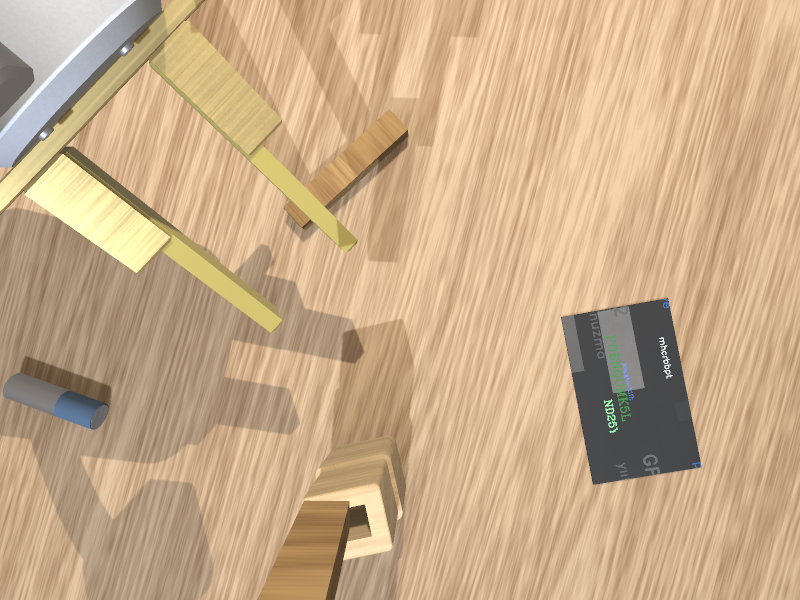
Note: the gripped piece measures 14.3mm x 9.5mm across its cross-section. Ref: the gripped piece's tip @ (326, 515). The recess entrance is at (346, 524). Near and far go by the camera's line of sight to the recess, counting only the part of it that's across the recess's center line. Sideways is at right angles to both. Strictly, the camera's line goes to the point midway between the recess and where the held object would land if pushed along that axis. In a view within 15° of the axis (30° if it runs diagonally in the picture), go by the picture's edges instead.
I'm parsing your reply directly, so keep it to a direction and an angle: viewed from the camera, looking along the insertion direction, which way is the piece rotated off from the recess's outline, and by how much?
clockwise 13°

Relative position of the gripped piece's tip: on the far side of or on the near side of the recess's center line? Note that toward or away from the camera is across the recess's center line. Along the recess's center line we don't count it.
near side

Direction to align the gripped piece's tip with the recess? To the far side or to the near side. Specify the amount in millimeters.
far side, 14.8 mm

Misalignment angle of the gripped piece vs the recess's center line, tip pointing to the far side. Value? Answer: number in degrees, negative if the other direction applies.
0

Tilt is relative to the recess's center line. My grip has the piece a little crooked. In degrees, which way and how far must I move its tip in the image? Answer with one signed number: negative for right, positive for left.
-4°

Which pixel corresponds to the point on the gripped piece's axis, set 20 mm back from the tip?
(316, 545)

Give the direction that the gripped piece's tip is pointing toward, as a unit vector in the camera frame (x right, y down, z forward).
[0.00, -0.01, 1.00]

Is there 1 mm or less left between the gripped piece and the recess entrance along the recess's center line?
no

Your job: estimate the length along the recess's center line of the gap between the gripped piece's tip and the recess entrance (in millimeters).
35.4 mm

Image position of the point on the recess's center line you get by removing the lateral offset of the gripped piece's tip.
(329, 569)

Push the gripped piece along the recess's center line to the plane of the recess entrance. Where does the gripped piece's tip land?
(344, 480)

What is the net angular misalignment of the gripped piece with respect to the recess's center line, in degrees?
4 degrees
